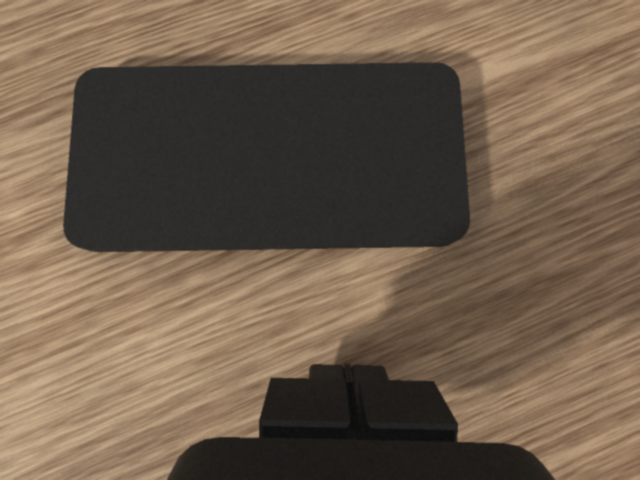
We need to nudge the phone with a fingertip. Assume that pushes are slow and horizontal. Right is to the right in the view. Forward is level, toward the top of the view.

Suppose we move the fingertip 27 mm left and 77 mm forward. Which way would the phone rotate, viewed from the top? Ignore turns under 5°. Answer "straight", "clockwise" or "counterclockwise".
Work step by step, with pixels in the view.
The push goes from (346, 393) to (274, 185).
In the view, it goes mostly up.
The center of mass is at (268, 156).
The push's line passes through the center of mass.
Pushing up, through the center of mass, slides it with almost no turn.
Answer: straight

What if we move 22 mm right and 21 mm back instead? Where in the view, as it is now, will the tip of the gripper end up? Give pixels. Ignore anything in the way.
(410, 457)
